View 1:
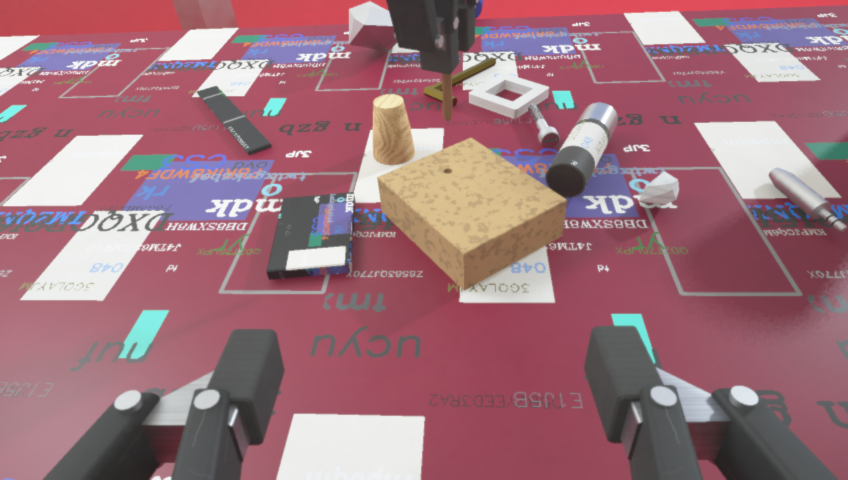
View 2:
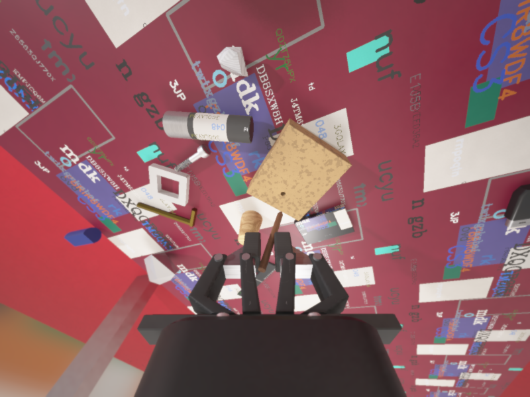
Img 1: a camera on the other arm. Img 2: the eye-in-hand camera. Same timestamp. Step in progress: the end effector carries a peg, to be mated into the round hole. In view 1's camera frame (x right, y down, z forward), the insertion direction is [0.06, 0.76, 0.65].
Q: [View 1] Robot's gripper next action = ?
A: Swing the peg's rear end 10.0° towards the camera, pivoting on its leading end. Move the peg 1 mm left. Then slide it straight in.
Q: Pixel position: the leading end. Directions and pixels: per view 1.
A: (447, 120)
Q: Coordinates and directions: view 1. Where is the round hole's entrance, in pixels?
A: (447, 170)
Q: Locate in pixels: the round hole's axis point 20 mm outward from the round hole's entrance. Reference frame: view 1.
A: (446, 135)
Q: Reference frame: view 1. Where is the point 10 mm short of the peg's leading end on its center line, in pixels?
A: (447, 99)
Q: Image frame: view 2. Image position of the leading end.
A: (280, 212)
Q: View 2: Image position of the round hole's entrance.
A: (283, 193)
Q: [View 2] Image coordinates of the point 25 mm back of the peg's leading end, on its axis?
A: (273, 236)
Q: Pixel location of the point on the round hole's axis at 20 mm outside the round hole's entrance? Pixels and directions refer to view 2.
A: (282, 207)
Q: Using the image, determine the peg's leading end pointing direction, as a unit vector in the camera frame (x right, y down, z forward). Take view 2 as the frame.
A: [0.28, -0.59, 0.76]
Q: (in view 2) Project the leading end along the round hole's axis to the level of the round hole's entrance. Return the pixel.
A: (282, 193)
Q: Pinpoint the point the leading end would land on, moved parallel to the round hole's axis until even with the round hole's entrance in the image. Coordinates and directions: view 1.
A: (449, 170)
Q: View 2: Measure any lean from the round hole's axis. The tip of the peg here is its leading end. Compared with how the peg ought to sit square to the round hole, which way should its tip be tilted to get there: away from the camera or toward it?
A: Away from the camera
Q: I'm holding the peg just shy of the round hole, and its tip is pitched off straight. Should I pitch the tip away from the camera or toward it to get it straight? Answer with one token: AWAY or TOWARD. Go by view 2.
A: AWAY
